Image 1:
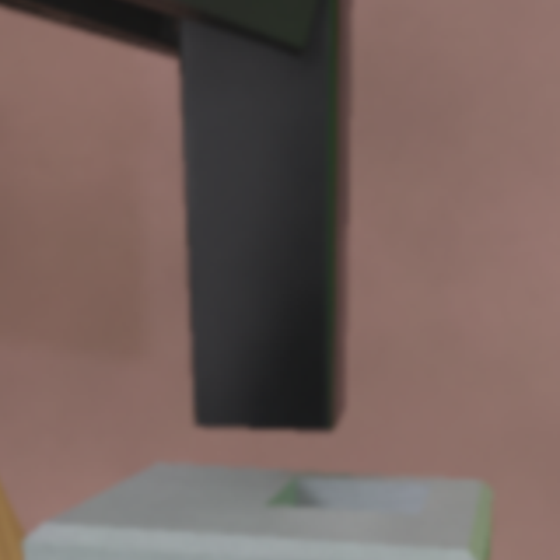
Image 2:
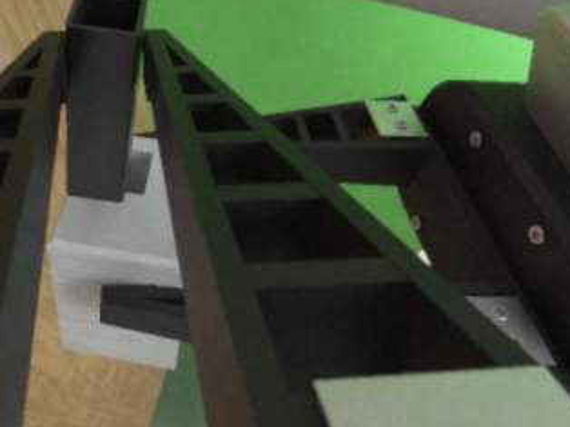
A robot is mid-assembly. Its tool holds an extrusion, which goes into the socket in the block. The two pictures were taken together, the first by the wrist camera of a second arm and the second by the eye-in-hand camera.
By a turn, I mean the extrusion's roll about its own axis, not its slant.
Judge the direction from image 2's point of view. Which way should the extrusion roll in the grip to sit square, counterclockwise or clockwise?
counterclockwise
